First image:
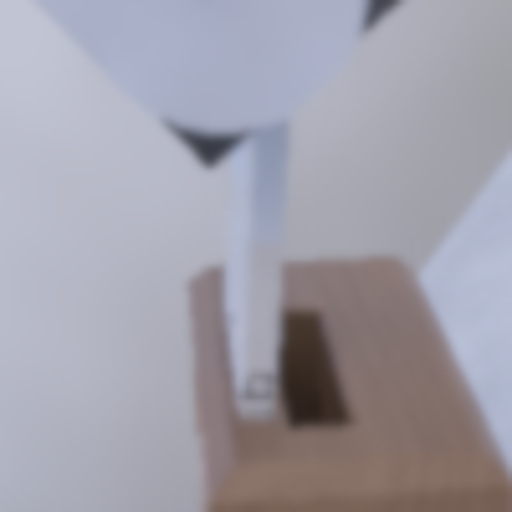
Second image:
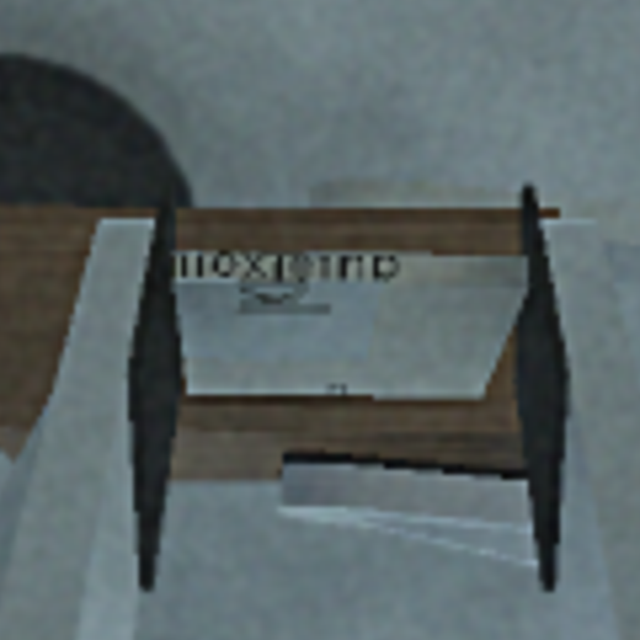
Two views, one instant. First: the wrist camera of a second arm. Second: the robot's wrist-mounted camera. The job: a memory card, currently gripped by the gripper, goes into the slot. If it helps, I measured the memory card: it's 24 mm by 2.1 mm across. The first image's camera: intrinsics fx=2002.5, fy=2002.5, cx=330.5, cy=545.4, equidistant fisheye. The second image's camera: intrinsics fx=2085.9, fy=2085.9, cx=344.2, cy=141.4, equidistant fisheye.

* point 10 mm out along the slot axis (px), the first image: [300, 223]
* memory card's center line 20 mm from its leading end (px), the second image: [345, 316]
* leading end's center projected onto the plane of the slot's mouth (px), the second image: [334, 386]
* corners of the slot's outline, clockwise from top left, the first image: [264, 310], [318, 307], [353, 423], [289, 427]
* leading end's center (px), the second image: [334, 383]
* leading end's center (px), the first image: [247, 356]
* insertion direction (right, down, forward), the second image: [-0.02, 0.27, 0.96]
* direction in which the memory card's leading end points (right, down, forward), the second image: [-0.04, 0.35, 0.93]
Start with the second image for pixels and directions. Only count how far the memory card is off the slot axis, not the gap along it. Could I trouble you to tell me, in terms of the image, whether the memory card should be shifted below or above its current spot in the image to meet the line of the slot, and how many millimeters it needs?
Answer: Above, 4 mm
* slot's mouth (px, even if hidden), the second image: [315, 337]
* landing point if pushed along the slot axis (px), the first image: [247, 372]
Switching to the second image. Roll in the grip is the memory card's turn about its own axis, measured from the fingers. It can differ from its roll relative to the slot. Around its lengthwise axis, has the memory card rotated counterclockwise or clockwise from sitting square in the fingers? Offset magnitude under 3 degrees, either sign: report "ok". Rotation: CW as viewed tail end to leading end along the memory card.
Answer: ok
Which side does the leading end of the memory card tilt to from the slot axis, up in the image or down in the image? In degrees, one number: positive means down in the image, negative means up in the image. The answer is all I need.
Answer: 5
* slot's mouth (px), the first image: [305, 362]
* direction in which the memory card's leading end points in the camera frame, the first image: [-0.06, 0.91, 0.42]
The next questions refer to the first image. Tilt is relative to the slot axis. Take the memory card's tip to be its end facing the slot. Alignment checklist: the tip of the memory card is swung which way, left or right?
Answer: left
